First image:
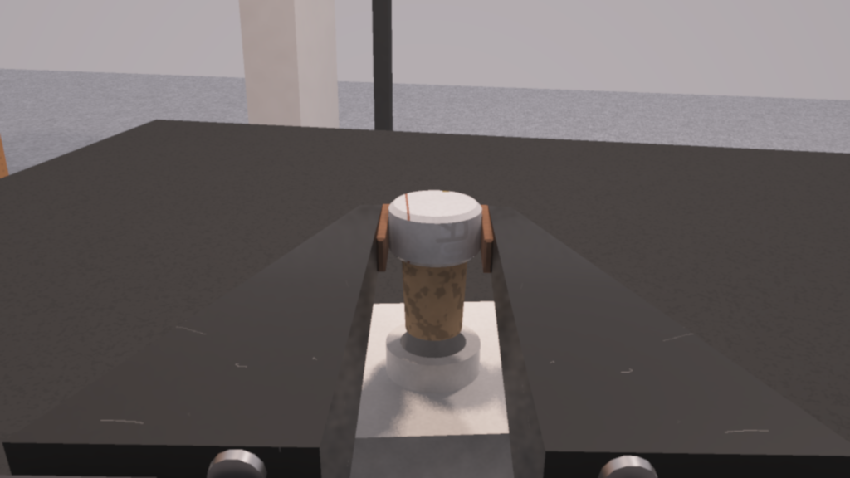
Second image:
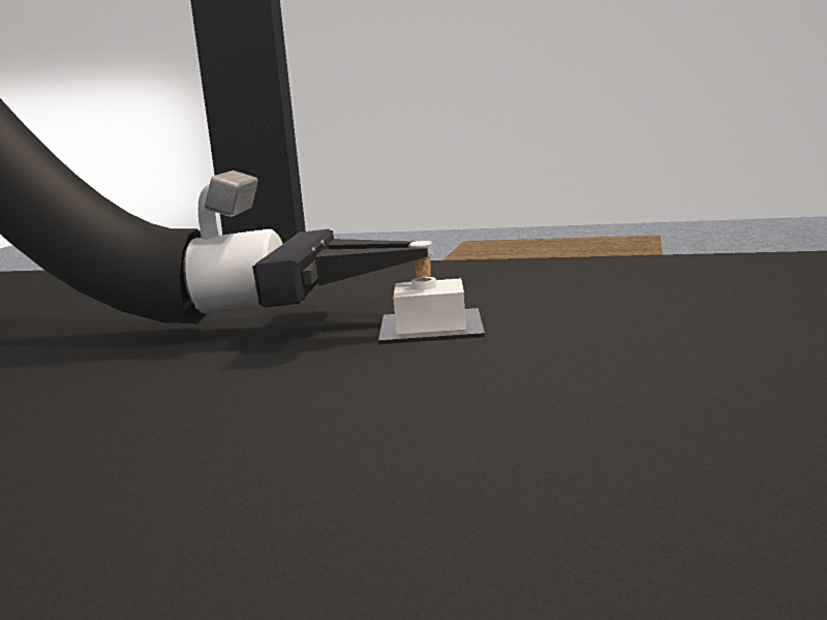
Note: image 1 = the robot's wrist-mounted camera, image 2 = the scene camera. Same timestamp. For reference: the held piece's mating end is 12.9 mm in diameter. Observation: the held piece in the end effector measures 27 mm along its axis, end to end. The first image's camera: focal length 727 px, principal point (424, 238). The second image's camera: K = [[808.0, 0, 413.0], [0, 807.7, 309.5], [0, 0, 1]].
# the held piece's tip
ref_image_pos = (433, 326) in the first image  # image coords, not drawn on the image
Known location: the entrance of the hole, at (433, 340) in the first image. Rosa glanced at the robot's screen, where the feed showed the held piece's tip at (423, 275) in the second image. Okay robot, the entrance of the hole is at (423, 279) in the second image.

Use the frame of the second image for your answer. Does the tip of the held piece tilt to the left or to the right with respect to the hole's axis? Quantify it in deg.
0°
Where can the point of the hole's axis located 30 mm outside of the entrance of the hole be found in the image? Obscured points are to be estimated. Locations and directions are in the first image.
(434, 204)
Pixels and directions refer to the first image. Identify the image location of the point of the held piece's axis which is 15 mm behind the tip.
(434, 260)
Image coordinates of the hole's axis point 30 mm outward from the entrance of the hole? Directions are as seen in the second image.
(420, 242)
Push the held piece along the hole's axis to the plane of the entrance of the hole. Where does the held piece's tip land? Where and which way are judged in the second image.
(423, 279)
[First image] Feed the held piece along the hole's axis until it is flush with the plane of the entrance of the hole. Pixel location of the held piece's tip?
(433, 340)
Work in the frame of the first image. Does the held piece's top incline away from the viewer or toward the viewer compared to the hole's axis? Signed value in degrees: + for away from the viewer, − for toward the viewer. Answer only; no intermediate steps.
0
